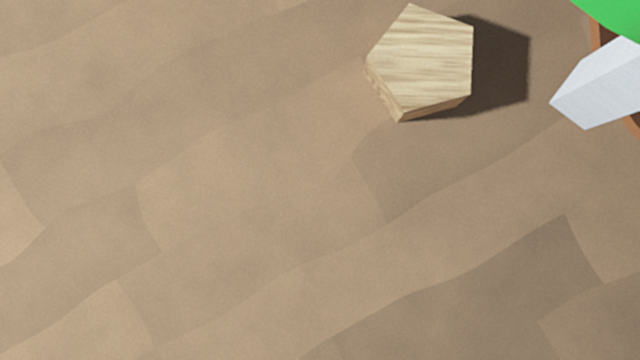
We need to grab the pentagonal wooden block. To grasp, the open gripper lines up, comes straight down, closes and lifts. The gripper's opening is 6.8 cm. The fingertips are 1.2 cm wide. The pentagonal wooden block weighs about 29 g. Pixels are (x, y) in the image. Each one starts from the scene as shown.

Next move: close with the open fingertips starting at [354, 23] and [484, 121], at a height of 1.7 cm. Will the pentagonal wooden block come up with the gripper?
Yes

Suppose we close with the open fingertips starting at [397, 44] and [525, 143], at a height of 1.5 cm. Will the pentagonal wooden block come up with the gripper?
No

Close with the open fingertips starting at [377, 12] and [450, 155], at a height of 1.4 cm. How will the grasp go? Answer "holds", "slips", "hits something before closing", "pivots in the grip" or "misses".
holds

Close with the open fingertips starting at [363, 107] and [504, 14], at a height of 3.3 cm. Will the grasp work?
Yes.

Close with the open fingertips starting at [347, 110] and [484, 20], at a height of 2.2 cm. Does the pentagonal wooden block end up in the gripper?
Yes.

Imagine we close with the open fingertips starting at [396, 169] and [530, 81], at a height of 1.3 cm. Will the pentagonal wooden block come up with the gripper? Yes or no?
No

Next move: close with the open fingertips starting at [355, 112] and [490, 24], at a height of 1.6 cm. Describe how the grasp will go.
It's held firmly, and lifts cleanly.
